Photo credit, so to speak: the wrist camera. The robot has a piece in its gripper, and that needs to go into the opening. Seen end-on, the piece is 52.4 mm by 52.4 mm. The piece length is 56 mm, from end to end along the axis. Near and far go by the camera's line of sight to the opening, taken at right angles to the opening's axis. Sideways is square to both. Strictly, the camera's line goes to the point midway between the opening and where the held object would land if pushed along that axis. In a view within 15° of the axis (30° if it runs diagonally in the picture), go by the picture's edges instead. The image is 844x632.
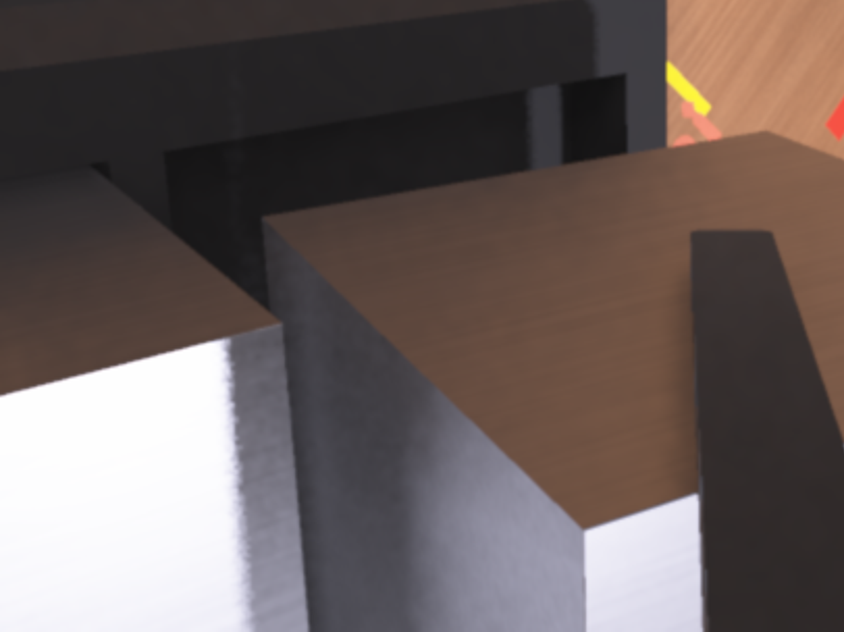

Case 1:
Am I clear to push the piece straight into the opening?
No. Tilt the piece's rear end 4° up in the image and 4° farther from the camera, pivoting on its leading end. Then slide it straight in.
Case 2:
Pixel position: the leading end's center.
(547, 421)
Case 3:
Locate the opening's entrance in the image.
(433, 342)
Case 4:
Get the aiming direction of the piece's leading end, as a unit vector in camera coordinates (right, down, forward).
[-0.53, -0.23, 0.82]
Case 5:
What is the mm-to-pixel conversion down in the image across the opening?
9.1
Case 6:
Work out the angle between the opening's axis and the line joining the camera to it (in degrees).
35°
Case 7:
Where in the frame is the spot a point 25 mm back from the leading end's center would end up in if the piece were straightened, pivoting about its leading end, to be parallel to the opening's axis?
(706, 532)
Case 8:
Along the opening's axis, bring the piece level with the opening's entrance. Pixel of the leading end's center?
(435, 344)
